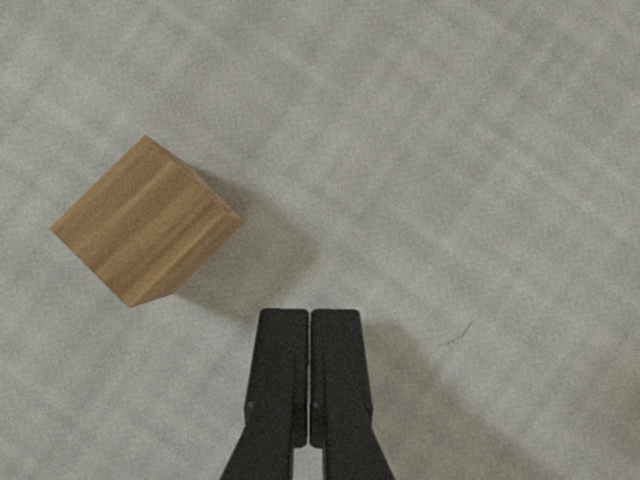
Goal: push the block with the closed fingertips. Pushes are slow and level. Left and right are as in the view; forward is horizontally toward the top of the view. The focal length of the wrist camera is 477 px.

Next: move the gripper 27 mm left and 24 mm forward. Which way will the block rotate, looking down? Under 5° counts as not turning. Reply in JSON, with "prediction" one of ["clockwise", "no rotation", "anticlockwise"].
{"prediction": "anticlockwise"}
